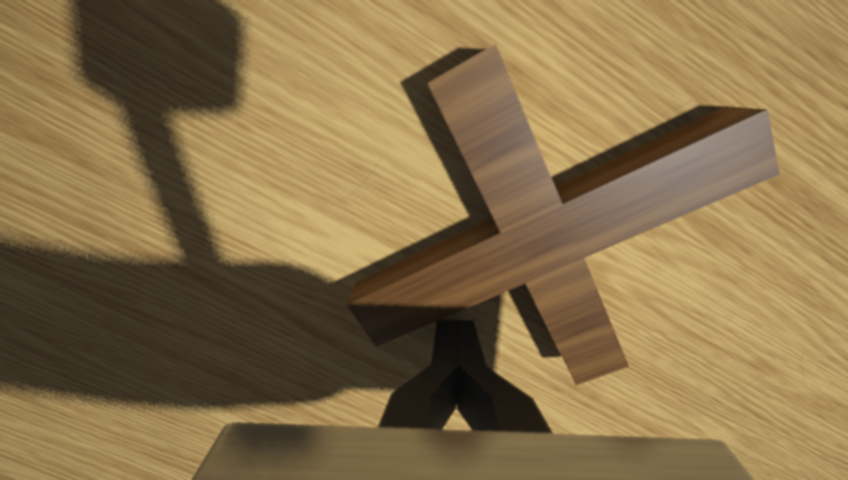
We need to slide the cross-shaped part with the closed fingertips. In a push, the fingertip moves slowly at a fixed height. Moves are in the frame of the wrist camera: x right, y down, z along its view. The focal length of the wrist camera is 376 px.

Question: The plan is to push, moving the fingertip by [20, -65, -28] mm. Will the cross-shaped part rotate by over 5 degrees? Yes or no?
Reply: Yes

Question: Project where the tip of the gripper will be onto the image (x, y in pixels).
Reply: [518, 176]

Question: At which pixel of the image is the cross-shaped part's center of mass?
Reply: [536, 236]

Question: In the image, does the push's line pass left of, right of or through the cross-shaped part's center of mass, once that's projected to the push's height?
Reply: Left of it
